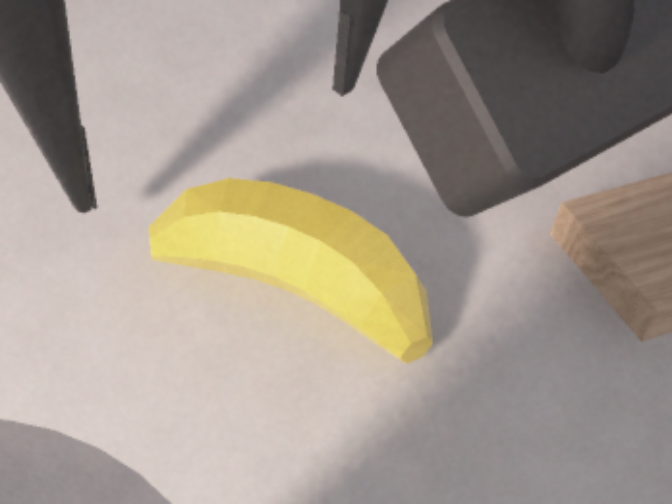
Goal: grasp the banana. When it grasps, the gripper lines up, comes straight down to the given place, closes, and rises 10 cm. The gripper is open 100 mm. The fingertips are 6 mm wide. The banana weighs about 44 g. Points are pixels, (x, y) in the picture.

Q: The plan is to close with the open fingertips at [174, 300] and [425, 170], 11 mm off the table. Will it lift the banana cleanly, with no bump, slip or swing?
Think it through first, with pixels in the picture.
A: Way in: clear.
The fingers overlap it by 16 mm from their tips.
Width at the pads: 34 mm
Once gripped, the pads press on it about 5° from head-on.
Weight: about 44 g
Center of mass: [293, 251], 6 mm horizontally from the middle of where it's gripped
The pads can hold that.
Answer: Yes
